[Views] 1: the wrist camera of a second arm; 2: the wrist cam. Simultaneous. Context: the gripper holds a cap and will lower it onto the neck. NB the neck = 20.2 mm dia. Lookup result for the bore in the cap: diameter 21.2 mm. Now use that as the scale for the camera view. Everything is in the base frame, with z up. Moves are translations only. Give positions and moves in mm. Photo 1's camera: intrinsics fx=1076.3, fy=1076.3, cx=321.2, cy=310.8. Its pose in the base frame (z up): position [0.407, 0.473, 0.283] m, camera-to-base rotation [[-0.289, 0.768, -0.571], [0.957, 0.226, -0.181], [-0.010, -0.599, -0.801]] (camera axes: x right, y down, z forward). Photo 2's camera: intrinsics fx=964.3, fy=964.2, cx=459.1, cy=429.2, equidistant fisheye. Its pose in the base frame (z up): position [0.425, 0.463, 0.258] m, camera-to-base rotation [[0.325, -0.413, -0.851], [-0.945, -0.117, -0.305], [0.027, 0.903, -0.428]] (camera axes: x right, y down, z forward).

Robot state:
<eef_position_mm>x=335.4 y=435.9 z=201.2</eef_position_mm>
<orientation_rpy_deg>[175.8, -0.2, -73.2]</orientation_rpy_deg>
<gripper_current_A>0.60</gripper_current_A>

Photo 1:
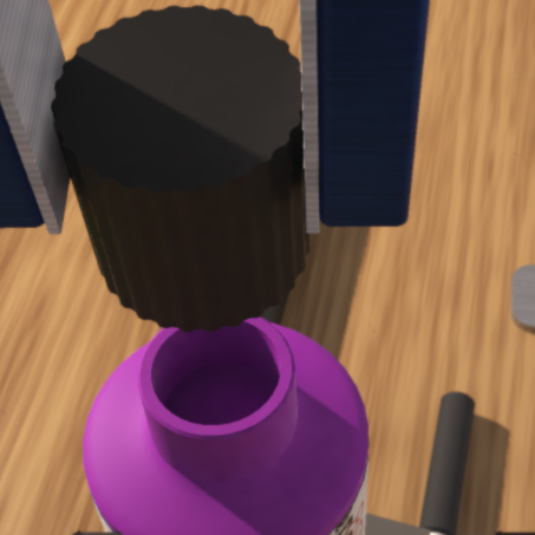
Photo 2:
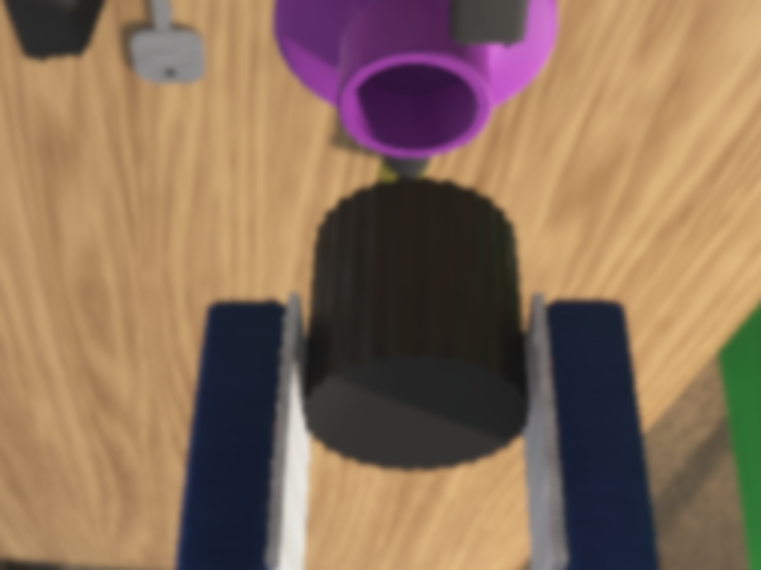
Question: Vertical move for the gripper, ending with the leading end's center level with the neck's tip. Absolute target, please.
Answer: x=335.4 y=435.9 z=183.1
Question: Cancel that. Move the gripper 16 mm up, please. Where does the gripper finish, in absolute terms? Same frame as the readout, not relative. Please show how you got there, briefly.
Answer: Now at x=335.4 y=435.9 z=201.2
Move by x=0.0 y=0.0 z=16.0
x: 335.4 + 0.0 = 335.4
y: 435.9 + 0.0 = 435.9
z: 201.2 + 16.0 = 217.2
=> x=335.4 y=435.9 z=217.2
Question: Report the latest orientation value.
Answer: [175.8, -0.2, -73.2]
